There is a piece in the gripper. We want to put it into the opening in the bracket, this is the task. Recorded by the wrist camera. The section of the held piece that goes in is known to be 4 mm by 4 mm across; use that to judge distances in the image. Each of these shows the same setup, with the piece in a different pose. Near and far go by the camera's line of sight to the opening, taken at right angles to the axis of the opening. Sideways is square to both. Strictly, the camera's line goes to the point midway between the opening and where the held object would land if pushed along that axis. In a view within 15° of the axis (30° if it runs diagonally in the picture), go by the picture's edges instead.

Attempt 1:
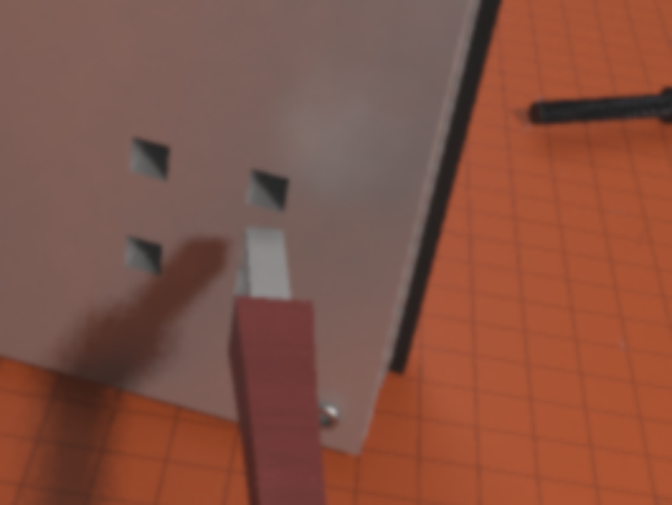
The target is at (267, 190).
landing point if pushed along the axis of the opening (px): (282, 204)
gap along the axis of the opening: 9 mm

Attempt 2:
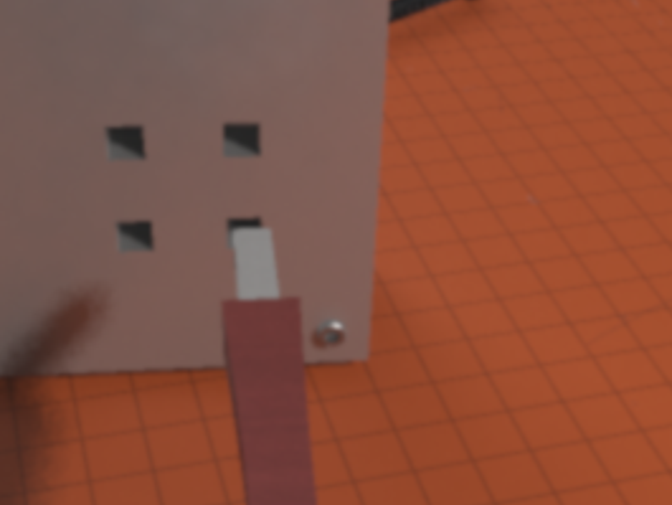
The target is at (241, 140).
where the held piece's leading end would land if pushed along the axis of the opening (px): (242, 141)
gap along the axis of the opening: 22 mm

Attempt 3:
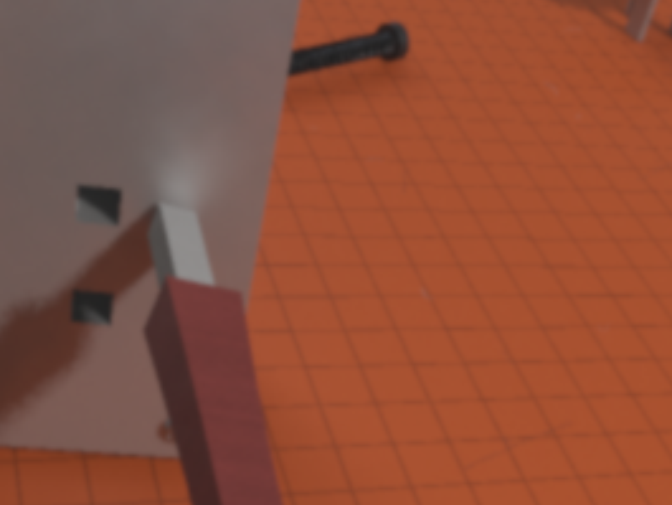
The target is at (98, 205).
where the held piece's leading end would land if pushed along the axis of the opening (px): (171, 219)
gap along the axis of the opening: 0 mm

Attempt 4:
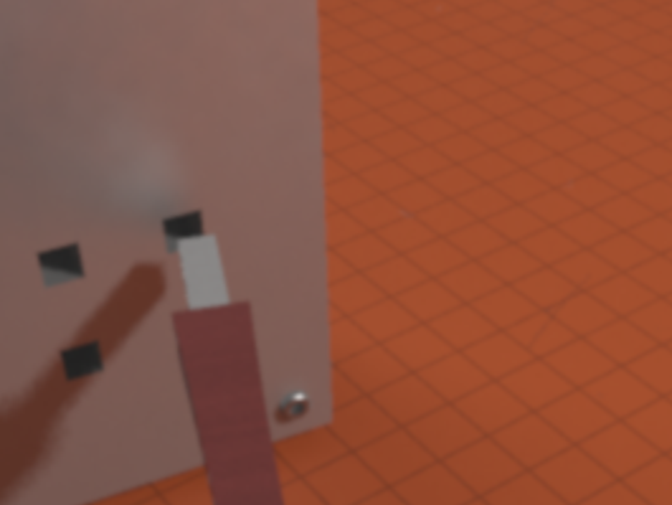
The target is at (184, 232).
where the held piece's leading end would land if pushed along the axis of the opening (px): (183, 230)
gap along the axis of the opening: 5 mm

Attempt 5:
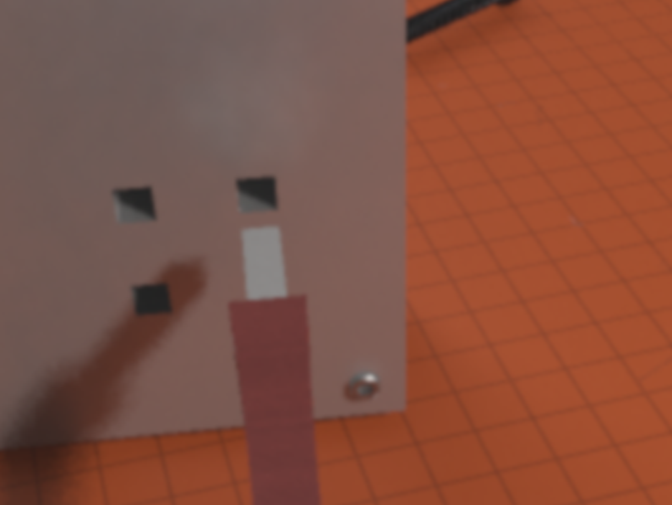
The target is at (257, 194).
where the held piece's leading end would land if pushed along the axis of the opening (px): (257, 194)
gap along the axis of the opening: 10 mm

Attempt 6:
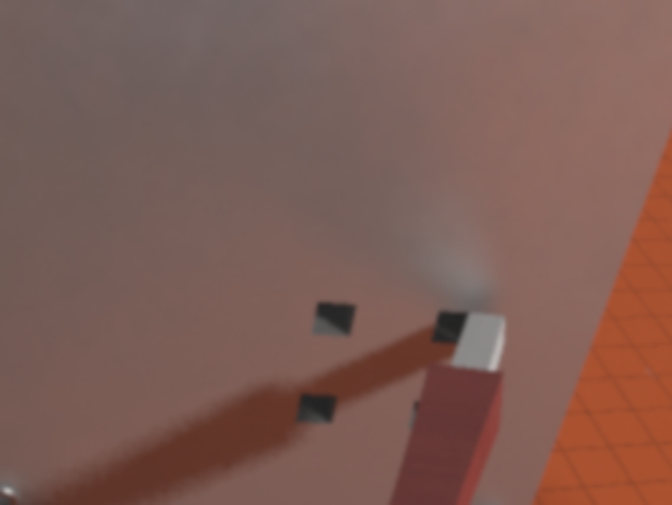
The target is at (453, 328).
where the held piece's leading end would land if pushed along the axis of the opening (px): (482, 317)
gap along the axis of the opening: 2 mm
